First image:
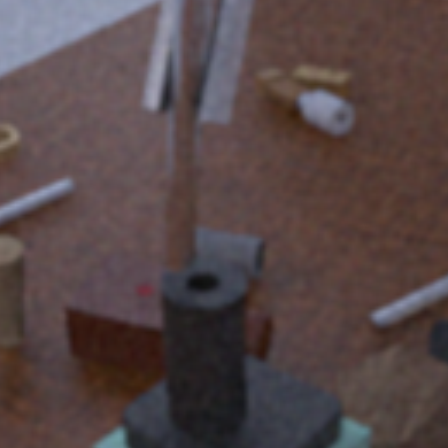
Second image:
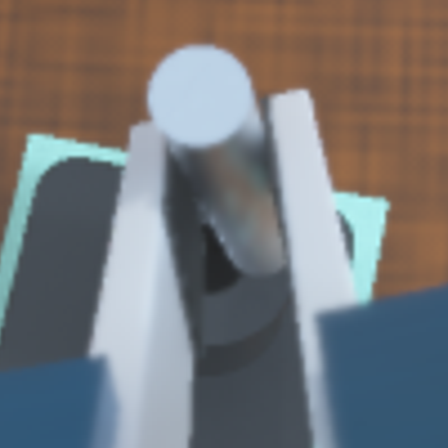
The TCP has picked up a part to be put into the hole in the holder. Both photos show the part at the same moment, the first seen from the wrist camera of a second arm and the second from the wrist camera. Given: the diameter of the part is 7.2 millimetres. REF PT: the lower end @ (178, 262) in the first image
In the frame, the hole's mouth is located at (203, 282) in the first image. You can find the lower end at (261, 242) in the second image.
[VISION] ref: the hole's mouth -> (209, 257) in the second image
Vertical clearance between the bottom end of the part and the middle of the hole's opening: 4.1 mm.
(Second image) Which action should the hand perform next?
Swing the part's back end 5.1° right, pivoting on its lower end. Move the part 0.5 cm left and 0.1 cm down in the image. Then guide it straight in.
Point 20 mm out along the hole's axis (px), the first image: (200, 203)
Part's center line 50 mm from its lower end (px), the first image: (190, 53)
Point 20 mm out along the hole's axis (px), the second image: (208, 227)
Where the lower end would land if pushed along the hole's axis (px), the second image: (260, 248)
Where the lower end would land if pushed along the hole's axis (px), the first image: (179, 278)
